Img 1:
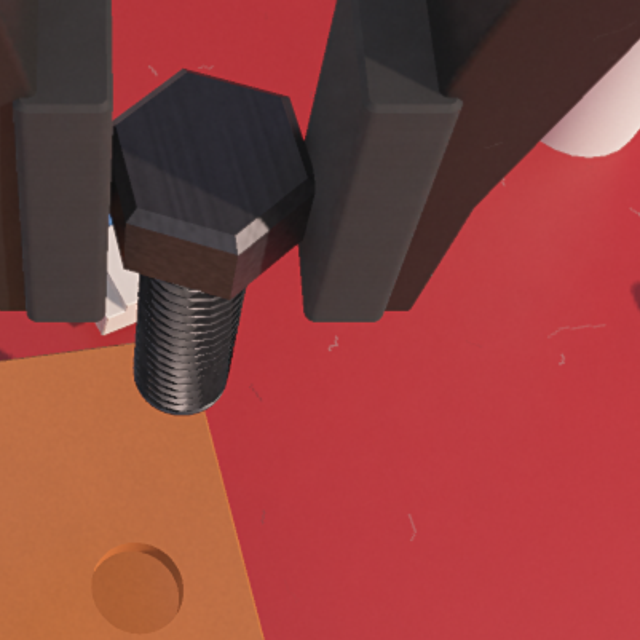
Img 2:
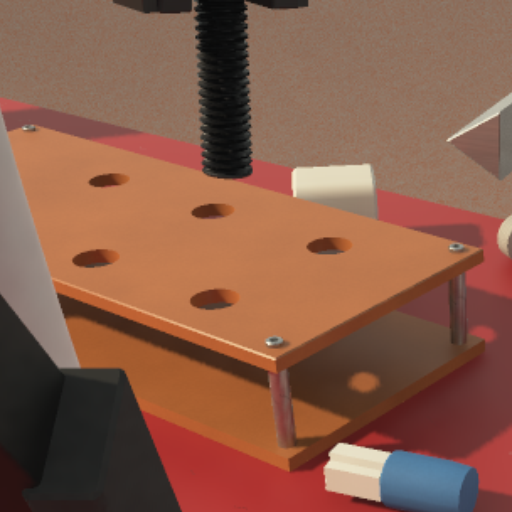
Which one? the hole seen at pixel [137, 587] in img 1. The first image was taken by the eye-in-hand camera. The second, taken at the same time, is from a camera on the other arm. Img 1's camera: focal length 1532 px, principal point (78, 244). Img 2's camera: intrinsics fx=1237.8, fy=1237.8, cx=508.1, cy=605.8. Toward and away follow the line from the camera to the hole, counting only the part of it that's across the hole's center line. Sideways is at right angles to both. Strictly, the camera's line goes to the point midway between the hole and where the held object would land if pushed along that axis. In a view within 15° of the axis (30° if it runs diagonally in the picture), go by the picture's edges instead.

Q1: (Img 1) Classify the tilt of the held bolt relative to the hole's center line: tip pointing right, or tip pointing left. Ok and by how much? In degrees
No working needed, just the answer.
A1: Right, 6 deg

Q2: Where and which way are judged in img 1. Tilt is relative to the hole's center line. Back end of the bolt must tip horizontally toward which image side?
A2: Right

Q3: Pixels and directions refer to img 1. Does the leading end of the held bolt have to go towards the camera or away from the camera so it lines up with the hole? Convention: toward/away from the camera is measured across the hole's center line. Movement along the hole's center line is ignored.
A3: Towards

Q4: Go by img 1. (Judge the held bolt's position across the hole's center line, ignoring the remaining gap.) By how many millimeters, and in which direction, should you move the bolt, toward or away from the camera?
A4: 14 mm toward the camera
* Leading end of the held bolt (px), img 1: (180, 373)
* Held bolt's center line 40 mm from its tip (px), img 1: (203, 203)
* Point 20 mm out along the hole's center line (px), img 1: (161, 540)
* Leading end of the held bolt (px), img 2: (227, 172)
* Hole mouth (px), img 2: (215, 299)
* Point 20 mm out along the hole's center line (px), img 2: (203, 224)
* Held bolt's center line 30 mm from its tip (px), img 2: (221, 34)
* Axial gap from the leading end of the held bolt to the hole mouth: 0.037 m
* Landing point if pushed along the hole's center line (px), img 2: (248, 317)
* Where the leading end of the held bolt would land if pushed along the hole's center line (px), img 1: (135, 481)

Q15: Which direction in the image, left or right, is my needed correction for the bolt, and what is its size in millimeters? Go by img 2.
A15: Left, 8 mm

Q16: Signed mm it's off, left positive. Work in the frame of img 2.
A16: -8 mm
